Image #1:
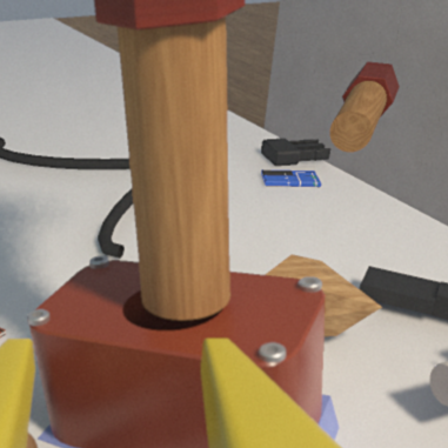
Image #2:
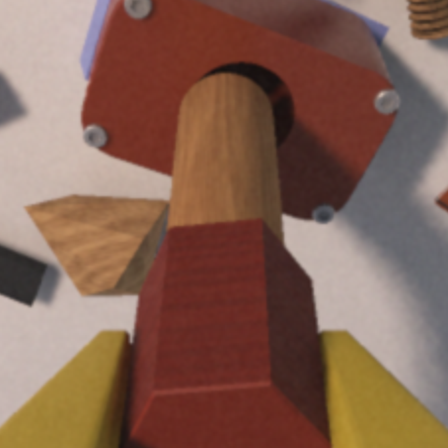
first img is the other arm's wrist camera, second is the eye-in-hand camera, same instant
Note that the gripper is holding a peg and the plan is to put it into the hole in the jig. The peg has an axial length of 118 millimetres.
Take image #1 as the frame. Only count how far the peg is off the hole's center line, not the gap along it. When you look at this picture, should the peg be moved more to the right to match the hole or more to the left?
left

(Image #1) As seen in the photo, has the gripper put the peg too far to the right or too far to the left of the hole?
It has put it too far to the right.

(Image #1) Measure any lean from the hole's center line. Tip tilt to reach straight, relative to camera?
2° toward the camera.

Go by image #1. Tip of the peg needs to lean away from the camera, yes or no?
No

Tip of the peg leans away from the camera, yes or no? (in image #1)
Yes
